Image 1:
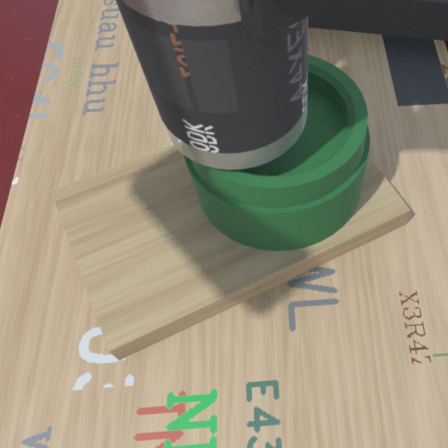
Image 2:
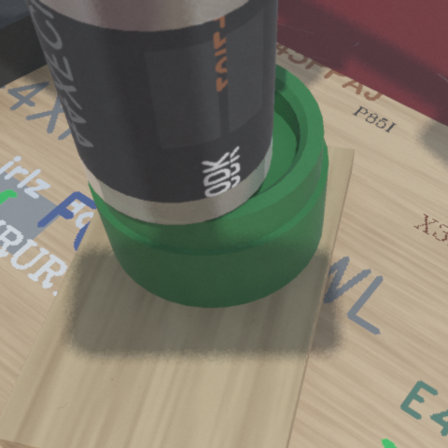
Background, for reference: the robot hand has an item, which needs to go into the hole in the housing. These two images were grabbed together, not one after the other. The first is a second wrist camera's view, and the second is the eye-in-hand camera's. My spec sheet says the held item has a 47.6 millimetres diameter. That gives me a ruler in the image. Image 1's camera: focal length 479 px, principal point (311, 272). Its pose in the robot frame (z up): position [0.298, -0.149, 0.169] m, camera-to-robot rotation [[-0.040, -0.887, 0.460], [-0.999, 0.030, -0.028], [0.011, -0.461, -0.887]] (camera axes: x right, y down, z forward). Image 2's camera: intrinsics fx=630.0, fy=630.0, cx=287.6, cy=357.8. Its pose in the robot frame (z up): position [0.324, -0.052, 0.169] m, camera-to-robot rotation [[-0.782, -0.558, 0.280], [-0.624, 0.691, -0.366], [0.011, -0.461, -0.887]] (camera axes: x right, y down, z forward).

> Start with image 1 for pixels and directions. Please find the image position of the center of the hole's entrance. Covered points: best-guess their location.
(275, 113)
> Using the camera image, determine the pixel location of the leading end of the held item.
(236, 115)
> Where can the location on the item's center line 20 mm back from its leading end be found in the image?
(228, 67)
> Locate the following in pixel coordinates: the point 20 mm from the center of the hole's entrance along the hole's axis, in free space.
(271, 64)
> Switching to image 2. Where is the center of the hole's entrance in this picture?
(204, 127)
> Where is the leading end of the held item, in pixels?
(178, 154)
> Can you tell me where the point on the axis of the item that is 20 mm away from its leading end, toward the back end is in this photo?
(169, 90)
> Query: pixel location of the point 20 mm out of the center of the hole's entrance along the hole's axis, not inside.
(195, 62)
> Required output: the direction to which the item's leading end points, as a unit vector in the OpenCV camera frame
[-0.05, 0.43, 0.90]
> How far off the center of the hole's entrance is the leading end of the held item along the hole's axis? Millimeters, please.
2 mm
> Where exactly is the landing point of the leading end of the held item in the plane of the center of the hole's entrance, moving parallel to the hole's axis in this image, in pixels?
(180, 160)
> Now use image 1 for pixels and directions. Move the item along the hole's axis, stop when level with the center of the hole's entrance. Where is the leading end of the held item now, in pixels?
(237, 120)
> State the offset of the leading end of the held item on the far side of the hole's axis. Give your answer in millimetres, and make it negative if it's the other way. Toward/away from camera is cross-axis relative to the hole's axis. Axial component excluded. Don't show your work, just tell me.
-2
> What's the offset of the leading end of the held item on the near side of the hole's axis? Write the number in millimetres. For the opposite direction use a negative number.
2
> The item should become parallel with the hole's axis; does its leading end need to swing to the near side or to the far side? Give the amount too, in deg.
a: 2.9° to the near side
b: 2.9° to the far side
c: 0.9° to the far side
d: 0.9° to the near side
a
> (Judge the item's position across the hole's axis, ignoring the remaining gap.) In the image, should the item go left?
No
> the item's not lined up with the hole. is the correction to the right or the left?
to the right
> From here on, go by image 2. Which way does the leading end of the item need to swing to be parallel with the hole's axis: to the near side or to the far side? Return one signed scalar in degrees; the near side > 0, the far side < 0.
2.2
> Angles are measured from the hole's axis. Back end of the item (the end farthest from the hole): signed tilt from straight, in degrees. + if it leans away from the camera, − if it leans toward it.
-2.2°
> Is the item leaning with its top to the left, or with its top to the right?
Top to the right
